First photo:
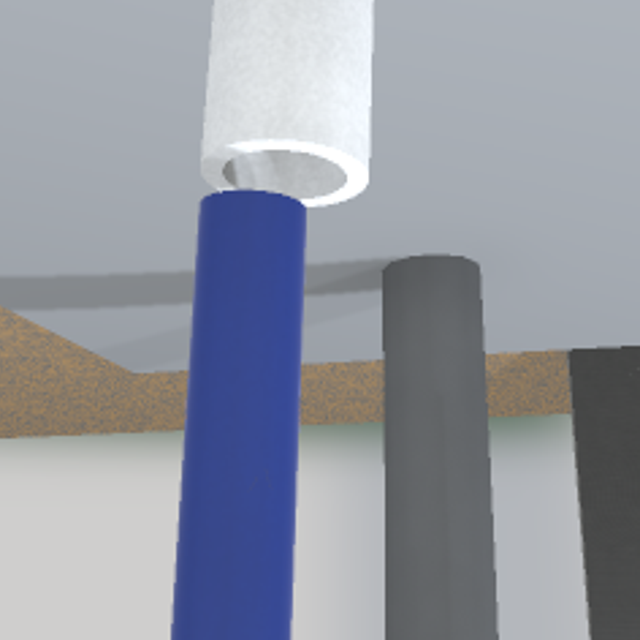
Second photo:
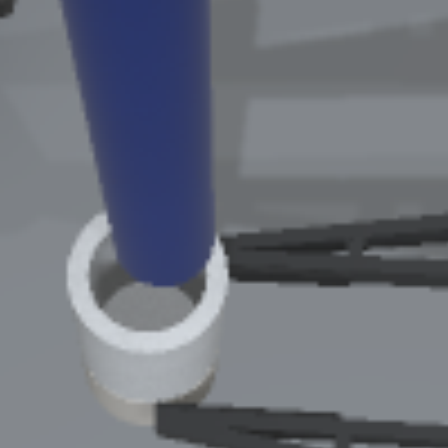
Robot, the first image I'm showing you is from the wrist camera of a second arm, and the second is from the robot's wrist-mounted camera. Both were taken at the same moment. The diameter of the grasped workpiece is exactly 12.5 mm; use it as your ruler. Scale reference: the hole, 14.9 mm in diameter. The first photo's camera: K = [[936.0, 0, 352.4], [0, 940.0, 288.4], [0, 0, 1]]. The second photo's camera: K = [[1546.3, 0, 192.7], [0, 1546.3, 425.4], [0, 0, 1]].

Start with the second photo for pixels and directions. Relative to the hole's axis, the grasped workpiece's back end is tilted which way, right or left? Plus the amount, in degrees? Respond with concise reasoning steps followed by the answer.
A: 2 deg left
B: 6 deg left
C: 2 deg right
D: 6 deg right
Tip at (163, 238)
50 mm back along its center line: (142, 55)
If it were straight, that would be at (163, 53)
The difference has a component of 21.6 px left
At about 11.05 px/mm, that's 21.6 / 11.05 = 2.0 mm
Its back end leans asin(2.0 / 50) = 2° that way, so its tip points right
So: A
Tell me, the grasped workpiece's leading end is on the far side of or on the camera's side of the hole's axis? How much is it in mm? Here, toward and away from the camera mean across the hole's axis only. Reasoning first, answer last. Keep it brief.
The second photo: tip at (163, 238), hole at (147, 275)
The first photo: tip at (253, 208), hole at (285, 176)
Let g be the gap along the axis, d the offset away from the second photo's camera, and s the offset to the right in the second photo
s ≈ 2.1 mm
In the second photo it looks 4.4 mm out along the axis: 0.31 g + 0.95 d - 0.02 s = 4.4
In the first photo it looks 3.9 mm out along the axis: 0.92 g + 0.08 d - 0.38 s = 3.9
Solving: g = 4.8 mm, d = 3.1 mm
So: 3.1 mm to the far side
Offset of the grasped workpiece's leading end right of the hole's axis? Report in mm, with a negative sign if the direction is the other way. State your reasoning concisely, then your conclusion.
Tip at (163, 238), hole at (147, 275)
Gap along the axis ≈ 4.9 mm
Pushed straight in, it lands at (163, 251)
Its miss has a component of 16.6 px right
Scale that way ≈ 8.01 px/mm
Offset = 16.6 / 8.01 = 2.1 mm
So: +2.1
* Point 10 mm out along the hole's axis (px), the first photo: (280, 256)
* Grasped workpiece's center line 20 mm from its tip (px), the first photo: (244, 380)
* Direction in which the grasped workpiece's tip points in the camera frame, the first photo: [0.02, -0.97, 0.25]
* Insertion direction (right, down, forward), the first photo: [0.03, -0.96, 0.28]
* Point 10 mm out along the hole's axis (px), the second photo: (146, 248)
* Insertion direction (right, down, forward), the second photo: [-0.02, 0.22, 0.98]
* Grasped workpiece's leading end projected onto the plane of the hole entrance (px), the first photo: (255, 169)
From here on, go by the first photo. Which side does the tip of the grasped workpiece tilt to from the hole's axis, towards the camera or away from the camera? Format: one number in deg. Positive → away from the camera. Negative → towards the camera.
-2
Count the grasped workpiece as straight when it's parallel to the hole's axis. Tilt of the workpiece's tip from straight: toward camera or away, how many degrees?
Toward, 2°
